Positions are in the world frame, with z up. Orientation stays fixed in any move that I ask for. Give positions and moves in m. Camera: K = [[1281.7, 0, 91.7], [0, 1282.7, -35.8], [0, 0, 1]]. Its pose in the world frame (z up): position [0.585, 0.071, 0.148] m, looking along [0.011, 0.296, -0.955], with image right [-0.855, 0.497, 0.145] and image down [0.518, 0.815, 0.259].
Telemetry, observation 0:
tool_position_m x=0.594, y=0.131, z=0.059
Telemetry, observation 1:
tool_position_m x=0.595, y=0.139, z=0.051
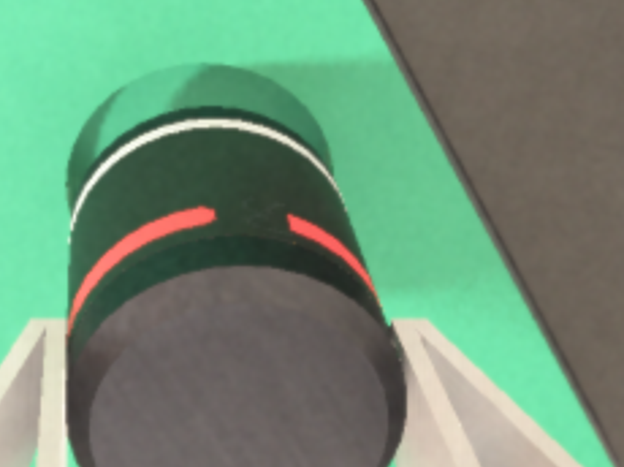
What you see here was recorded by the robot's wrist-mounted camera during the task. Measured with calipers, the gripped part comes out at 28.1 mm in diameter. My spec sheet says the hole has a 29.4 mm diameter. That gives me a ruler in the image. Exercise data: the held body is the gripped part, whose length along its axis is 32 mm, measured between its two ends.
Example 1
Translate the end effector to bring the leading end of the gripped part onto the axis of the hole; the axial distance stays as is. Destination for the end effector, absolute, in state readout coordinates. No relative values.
x=0.595, y=0.139, z=0.051

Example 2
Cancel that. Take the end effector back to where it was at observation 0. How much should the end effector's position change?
x=-0.001, y=-0.008, z=0.008
